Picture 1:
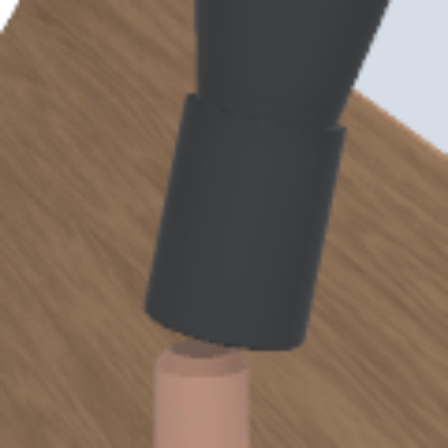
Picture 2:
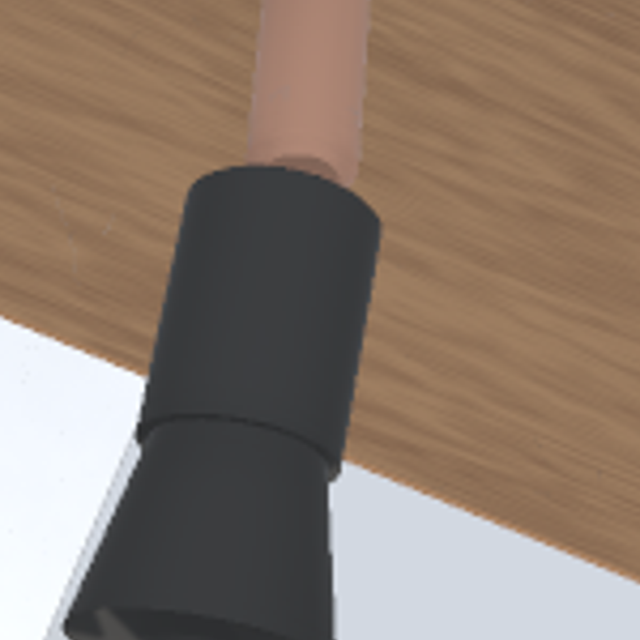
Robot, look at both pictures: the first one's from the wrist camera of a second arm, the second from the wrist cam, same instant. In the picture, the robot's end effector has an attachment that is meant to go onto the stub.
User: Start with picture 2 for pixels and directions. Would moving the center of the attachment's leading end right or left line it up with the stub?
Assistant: right
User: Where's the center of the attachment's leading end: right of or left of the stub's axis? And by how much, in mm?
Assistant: left, 1 mm
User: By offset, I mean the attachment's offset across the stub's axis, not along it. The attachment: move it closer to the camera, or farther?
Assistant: Closer
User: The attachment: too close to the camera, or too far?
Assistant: Too far
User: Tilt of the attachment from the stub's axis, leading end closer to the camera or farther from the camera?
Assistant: closer
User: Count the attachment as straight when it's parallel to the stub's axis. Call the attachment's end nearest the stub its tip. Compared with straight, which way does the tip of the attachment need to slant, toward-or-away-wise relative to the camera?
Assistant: Away from the camera
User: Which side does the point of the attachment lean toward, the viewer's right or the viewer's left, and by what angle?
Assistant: The viewer's right, 5°
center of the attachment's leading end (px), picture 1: [223, 326]
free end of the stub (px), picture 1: [201, 348]
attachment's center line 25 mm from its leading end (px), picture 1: [284, 20]
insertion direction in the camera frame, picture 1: [0.00, 1.00, 0.03]
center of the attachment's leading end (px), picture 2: [285, 212]
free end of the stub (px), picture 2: [301, 179]
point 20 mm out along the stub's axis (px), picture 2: [279, 436]
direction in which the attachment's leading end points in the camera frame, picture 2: [0.14, -0.91, 0.39]
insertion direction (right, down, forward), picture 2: [0.02, -0.84, 0.54]
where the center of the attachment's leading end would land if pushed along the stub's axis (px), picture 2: [286, 191]
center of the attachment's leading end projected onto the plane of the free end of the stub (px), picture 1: [223, 347]
